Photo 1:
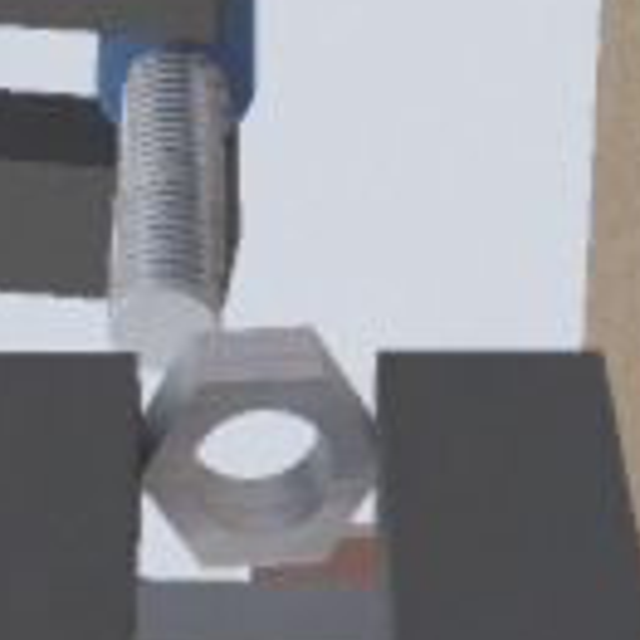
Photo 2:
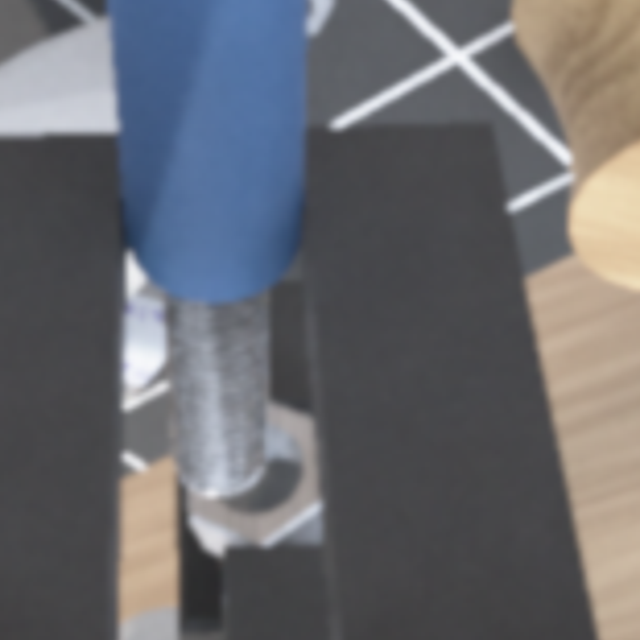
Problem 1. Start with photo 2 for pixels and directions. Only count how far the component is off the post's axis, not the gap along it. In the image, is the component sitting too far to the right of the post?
Yes
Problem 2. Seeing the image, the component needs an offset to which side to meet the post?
The left
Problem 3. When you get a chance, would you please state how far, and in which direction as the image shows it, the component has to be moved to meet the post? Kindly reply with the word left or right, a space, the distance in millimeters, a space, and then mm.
left 3.2 mm
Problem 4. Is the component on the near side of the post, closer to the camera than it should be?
No
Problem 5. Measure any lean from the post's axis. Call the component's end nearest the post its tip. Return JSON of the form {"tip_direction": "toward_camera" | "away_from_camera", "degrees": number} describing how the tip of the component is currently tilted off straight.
{"tip_direction": "toward_camera", "degrees": 5}
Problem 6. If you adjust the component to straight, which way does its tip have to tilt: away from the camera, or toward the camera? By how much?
Away from the camera, 5 degrees
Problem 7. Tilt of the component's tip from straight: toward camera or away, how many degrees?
Toward, 5°
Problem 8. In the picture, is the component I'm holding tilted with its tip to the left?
Yes
